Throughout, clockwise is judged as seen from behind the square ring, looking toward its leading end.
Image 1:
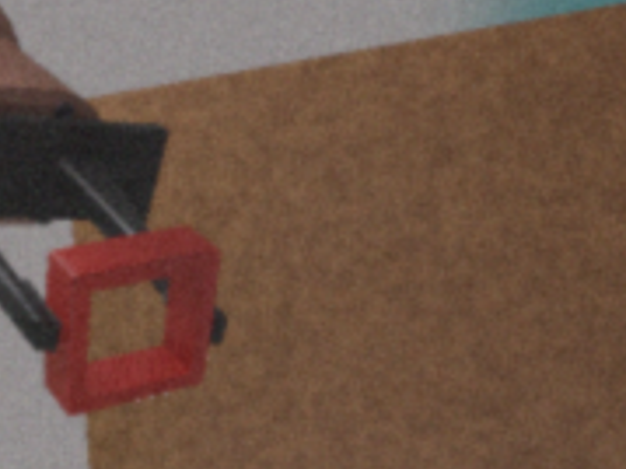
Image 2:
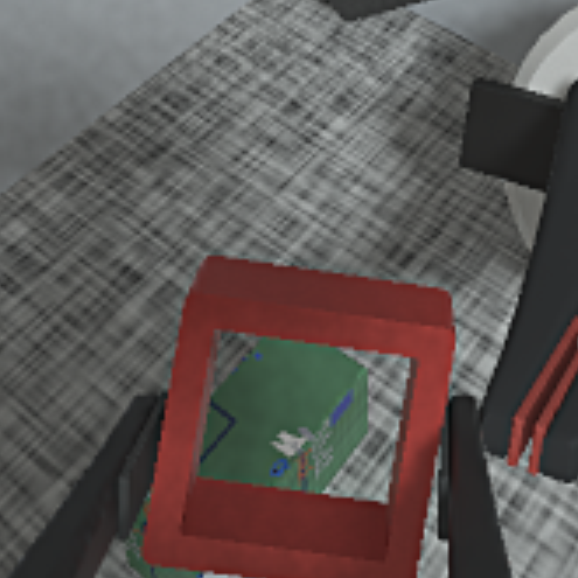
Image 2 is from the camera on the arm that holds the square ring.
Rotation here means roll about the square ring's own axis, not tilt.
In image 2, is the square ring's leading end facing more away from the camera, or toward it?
away
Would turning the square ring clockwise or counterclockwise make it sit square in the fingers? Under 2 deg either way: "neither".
counterclockwise
